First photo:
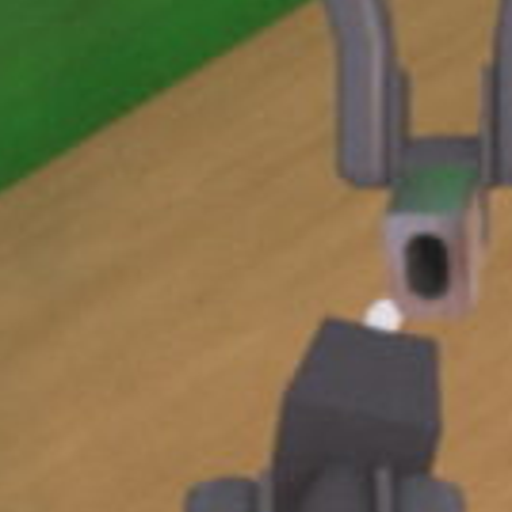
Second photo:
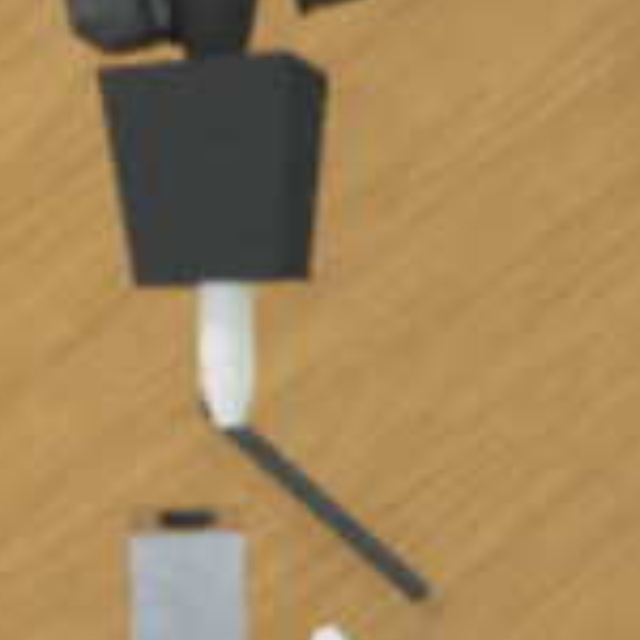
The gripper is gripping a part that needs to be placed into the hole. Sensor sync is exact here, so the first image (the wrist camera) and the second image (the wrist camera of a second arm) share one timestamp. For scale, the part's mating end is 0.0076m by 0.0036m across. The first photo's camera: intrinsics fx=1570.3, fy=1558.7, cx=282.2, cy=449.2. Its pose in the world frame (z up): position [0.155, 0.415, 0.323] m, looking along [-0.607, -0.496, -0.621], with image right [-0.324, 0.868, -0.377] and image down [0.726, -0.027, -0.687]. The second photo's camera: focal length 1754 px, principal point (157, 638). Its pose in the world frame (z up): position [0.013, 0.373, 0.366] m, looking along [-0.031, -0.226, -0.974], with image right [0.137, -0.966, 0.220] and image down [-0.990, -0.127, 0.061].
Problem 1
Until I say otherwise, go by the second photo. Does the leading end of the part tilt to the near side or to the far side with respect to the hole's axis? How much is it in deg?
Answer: near side, 4°

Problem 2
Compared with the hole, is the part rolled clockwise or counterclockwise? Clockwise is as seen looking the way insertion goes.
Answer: clockwise

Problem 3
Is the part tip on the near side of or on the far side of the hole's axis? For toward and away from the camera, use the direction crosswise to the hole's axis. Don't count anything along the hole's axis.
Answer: far side
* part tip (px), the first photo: (384, 313)
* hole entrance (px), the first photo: (427, 267)
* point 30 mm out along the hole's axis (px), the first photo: (389, 401)
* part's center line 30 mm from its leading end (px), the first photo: (348, 476)
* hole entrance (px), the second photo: (185, 519)
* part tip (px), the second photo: (230, 424)
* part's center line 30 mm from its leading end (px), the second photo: (216, 72)
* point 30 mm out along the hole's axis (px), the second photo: (178, 170)
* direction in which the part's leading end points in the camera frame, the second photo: [0.05, 0.98, 0.18]
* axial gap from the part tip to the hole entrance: 8 mm
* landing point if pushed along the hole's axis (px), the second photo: (231, 514)
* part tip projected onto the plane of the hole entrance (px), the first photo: (394, 280)
